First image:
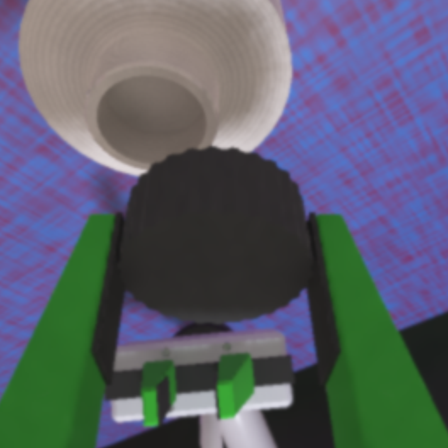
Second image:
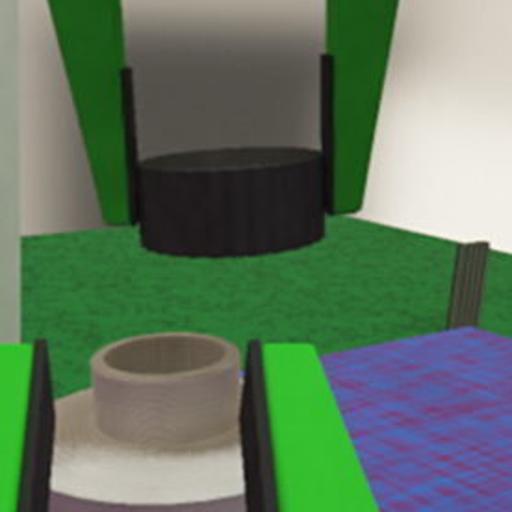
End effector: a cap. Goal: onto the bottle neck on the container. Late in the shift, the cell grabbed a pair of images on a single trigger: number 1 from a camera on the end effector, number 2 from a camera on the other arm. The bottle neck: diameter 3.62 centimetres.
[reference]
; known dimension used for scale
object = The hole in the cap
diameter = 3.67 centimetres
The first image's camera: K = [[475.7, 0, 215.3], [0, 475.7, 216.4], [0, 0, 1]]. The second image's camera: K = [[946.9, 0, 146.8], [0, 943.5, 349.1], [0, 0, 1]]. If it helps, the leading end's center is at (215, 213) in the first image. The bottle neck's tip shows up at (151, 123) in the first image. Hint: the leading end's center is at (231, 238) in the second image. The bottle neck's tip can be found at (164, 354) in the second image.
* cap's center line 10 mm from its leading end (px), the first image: (215, 246)
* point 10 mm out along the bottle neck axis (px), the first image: (148, 148)
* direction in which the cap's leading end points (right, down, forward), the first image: [0.00, -0.75, 0.66]
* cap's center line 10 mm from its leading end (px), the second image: (230, 194)
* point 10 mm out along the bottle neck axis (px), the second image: (161, 314)
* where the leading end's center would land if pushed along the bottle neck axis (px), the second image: (236, 357)
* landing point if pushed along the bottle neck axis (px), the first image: (215, 137)
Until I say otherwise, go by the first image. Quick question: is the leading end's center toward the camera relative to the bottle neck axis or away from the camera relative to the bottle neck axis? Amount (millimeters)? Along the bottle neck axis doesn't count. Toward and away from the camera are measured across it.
2.7 mm away
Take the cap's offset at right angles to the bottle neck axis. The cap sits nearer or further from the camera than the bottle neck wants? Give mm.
Further, 2.7 mm.
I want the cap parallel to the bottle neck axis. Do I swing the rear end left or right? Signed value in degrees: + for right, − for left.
0
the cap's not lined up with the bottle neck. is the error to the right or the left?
to the right
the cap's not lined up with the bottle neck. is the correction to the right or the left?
to the left
